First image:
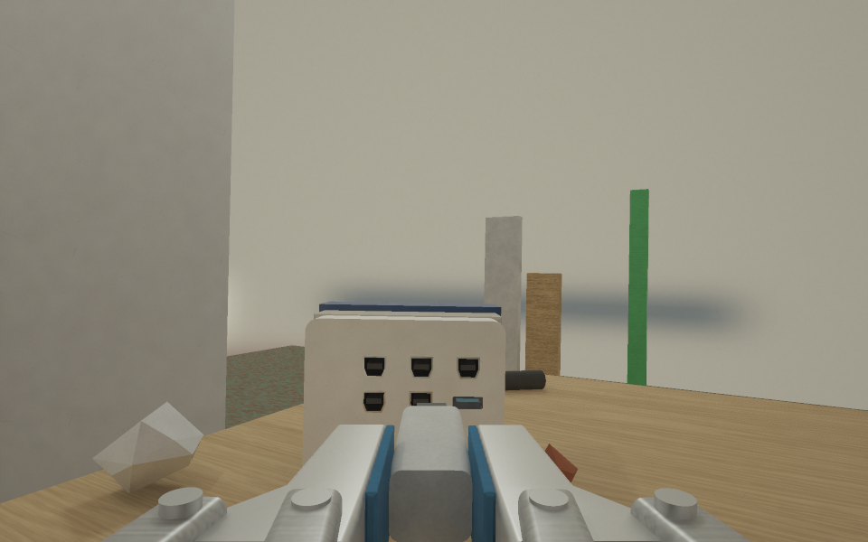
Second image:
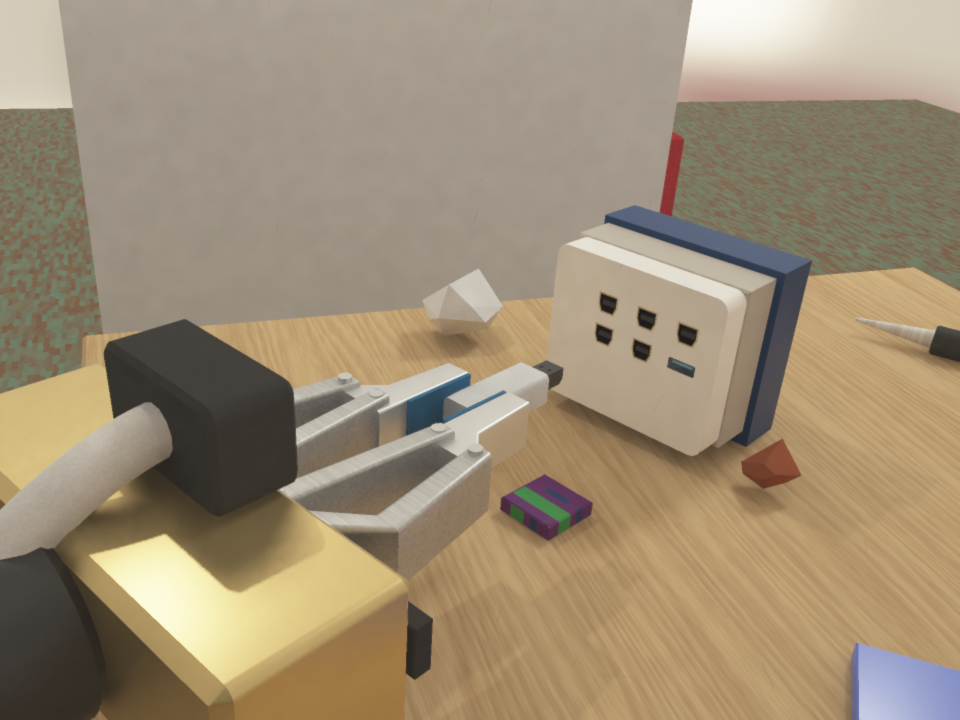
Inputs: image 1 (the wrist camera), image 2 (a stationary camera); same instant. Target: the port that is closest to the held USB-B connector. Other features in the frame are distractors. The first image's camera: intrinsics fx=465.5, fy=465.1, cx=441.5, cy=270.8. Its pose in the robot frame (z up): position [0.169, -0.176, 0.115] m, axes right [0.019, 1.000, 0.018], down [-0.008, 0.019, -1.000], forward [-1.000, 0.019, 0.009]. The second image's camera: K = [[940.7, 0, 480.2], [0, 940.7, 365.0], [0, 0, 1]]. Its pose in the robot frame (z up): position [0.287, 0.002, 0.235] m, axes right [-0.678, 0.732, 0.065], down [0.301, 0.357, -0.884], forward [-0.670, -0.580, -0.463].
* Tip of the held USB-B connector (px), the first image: [431, 415]
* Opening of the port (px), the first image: [421, 367]
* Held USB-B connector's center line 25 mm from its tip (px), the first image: [431, 449]
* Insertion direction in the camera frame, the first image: [-0.02, 0.01, 1.00]
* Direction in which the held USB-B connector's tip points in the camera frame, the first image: [-0.02, 0.01, 1.00]
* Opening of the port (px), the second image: [646, 319]
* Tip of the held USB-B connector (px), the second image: [554, 372]
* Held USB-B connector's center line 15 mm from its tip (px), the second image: [527, 385]
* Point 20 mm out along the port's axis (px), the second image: [618, 332]
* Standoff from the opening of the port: 66.1 mm
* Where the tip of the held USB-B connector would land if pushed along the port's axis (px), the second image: [655, 323]
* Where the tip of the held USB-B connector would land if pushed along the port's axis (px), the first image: [432, 367]
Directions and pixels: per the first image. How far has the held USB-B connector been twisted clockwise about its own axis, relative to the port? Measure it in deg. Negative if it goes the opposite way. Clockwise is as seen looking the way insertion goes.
0
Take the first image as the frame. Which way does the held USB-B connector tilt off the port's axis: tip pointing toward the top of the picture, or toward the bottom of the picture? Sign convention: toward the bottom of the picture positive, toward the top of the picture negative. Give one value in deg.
0
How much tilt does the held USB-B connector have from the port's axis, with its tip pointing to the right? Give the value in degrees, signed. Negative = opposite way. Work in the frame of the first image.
0
